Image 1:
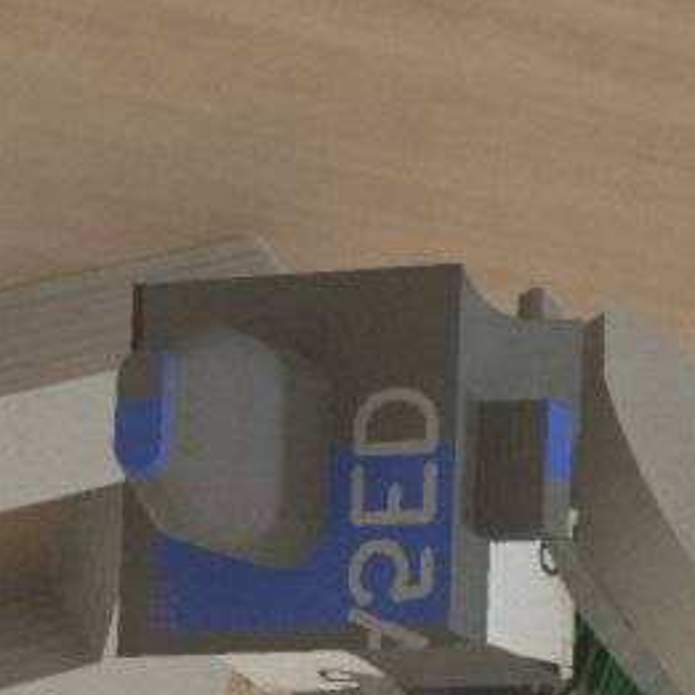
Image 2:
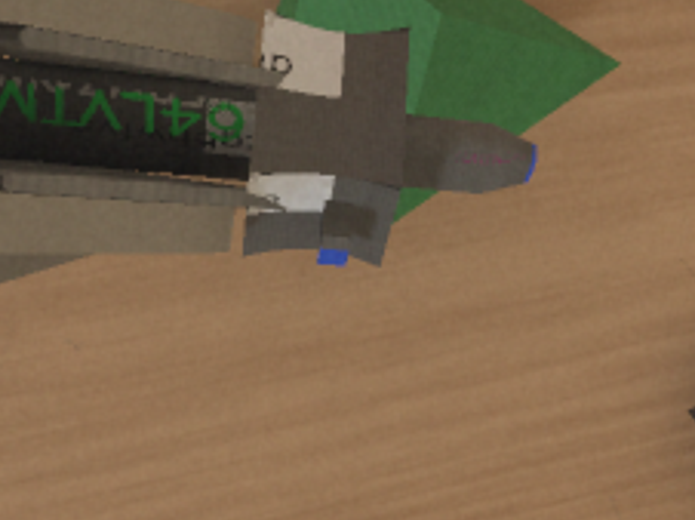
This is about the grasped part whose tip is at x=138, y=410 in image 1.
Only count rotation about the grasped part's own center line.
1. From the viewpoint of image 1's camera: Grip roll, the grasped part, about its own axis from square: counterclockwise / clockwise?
clockwise
